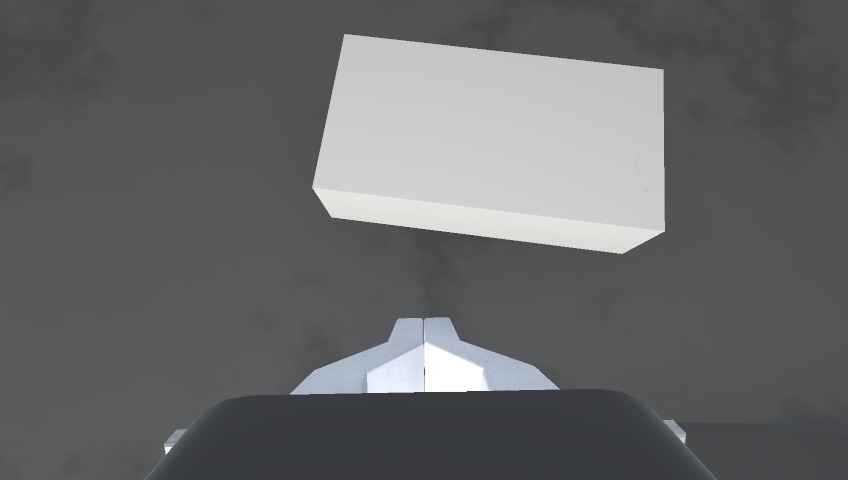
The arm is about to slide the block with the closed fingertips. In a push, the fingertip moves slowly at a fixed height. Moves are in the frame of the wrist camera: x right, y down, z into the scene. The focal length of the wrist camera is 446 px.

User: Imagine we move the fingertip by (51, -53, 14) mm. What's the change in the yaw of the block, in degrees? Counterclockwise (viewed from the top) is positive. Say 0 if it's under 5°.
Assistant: 24
